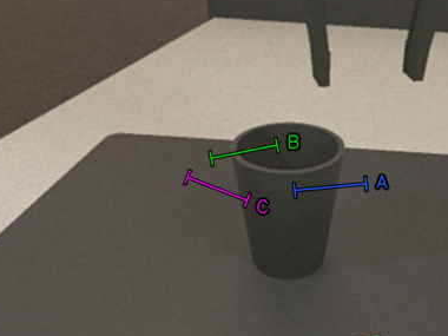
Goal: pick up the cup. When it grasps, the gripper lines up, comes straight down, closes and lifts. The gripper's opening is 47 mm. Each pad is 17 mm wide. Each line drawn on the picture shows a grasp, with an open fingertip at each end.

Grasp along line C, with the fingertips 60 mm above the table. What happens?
A finger hits the cup on the way in.
